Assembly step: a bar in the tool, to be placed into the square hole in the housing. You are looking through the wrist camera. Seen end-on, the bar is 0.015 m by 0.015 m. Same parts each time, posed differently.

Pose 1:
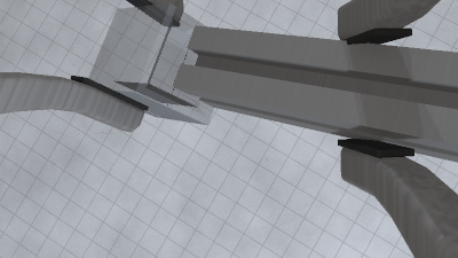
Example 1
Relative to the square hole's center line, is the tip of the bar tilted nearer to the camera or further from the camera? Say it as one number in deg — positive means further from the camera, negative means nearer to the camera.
-8
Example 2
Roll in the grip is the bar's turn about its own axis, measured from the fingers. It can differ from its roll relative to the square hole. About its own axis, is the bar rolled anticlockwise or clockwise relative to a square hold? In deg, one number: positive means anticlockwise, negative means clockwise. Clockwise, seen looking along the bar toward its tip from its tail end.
-20
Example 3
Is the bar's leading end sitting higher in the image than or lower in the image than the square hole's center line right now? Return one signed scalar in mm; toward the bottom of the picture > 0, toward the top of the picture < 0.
0.2
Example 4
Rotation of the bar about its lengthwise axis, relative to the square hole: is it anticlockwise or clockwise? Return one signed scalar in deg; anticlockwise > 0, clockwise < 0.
1
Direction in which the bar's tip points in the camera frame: [-0.82, -0.16, 0.55]

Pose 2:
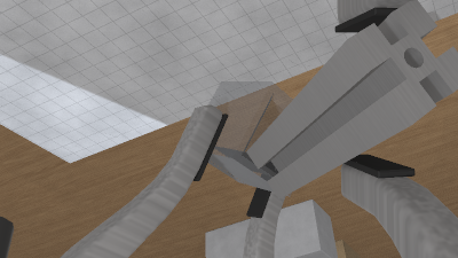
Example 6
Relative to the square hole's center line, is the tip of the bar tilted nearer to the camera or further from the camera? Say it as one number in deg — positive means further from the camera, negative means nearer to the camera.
26
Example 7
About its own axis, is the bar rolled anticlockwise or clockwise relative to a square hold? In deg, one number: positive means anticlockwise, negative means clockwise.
29
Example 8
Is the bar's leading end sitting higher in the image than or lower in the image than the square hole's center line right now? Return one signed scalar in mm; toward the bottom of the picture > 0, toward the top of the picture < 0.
5.2
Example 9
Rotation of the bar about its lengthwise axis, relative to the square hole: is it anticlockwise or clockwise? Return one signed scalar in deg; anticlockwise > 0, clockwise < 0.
-31
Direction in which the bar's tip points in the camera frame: [-0.30, 0.34, 0.89]

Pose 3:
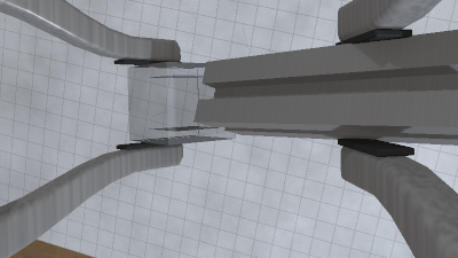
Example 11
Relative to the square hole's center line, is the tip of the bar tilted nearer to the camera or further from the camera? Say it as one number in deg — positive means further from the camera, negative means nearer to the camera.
-2
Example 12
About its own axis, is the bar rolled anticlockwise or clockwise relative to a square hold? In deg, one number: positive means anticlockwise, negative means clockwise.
-16
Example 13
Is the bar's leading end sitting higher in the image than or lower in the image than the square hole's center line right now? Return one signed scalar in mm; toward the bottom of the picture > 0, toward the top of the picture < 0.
-0.7
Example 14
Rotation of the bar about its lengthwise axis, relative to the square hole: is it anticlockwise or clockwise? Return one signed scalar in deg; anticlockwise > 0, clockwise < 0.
-16
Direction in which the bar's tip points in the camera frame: [-0.71, 0.02, 0.70]

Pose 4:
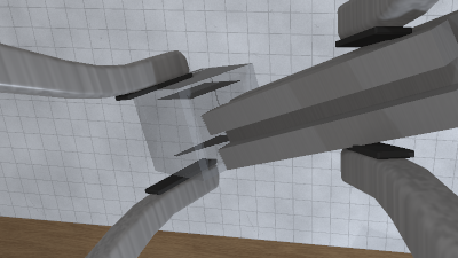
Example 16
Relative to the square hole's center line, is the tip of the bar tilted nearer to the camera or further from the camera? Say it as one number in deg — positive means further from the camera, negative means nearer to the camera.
3
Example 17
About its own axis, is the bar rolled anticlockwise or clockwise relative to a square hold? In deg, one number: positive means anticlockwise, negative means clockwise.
21
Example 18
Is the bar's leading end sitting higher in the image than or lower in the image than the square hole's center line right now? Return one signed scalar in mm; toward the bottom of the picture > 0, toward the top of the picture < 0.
2.6
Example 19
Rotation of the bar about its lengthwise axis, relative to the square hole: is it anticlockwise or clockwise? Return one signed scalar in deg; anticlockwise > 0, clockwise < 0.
5
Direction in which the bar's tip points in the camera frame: [-0.63, 0.21, 0.75]

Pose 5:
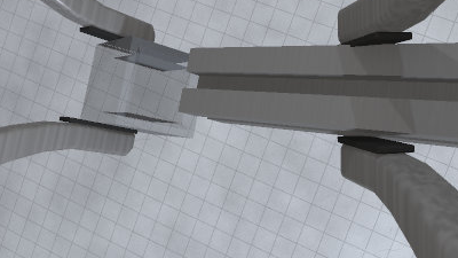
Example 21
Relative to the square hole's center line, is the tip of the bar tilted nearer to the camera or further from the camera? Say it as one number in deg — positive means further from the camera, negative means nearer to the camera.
-12
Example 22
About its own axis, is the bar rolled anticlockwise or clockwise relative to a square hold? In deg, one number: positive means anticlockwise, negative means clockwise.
-13
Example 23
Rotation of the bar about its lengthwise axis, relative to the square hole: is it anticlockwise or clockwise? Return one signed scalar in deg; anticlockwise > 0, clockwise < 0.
0
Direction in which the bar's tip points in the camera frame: [-0.81, -0.05, 0.58]

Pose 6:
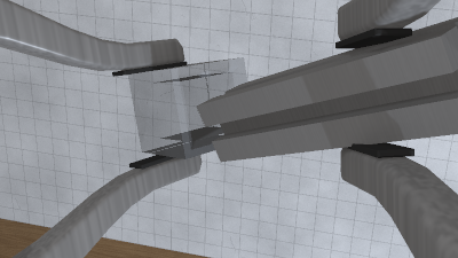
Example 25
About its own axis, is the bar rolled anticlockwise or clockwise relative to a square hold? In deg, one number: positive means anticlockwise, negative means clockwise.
21
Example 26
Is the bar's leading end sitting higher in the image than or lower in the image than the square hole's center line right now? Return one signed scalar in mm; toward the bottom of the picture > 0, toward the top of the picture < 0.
4.2
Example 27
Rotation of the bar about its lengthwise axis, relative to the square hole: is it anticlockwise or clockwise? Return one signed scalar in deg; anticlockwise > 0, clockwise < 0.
12
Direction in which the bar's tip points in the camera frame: [-0.67, 0.16, 0.73]

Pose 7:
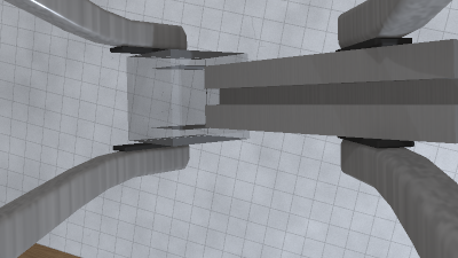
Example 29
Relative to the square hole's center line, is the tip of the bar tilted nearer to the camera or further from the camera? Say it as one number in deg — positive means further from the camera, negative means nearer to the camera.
0
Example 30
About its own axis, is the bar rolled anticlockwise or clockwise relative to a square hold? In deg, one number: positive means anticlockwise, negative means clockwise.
0
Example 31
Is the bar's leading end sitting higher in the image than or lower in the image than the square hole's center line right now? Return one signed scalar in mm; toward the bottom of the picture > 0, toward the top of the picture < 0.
0.0
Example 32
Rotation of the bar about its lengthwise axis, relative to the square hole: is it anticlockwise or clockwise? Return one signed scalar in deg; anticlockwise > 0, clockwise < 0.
0
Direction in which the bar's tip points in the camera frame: [-0.68, 0.01, 0.74]
